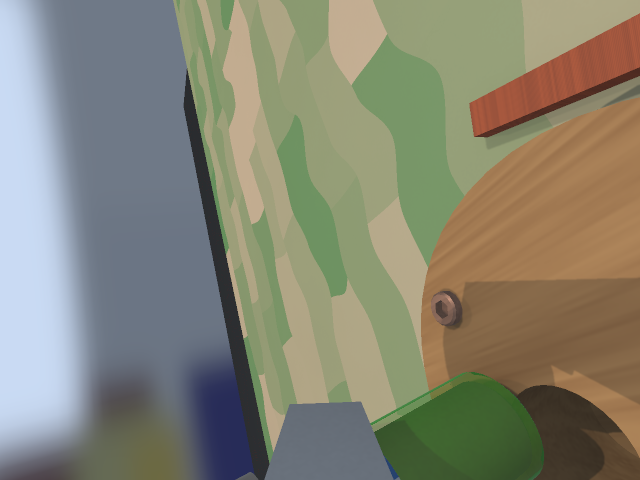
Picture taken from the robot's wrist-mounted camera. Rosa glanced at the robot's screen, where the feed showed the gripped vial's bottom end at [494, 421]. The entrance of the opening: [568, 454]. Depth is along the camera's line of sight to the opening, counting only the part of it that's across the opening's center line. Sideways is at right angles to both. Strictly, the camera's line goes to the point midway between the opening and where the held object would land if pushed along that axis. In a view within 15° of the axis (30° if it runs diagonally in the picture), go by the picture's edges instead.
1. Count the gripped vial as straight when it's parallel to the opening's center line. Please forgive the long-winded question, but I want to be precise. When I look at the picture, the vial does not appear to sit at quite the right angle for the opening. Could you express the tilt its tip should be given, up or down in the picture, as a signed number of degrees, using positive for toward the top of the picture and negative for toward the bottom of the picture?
-6°
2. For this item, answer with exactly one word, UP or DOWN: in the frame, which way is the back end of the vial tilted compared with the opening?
DOWN
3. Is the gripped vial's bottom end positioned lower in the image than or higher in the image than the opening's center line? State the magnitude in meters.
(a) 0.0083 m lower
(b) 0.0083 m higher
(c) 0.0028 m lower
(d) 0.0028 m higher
b
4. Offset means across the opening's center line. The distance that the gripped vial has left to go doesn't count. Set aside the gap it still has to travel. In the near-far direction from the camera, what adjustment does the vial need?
Move it nearer the camera.
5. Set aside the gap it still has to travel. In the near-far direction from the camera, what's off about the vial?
It's too far from the camera.
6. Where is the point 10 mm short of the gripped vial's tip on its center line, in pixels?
[455, 448]
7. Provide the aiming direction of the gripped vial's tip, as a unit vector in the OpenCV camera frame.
[0.86, -0.21, 0.47]
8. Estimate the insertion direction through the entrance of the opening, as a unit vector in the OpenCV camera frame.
[0.89, -0.10, 0.44]
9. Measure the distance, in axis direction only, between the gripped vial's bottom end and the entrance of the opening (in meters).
0.0012
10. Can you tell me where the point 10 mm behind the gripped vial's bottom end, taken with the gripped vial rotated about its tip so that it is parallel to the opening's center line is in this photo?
[453, 440]
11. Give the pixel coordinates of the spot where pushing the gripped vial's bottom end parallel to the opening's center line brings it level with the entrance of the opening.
[498, 419]
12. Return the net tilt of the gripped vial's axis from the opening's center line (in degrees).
7
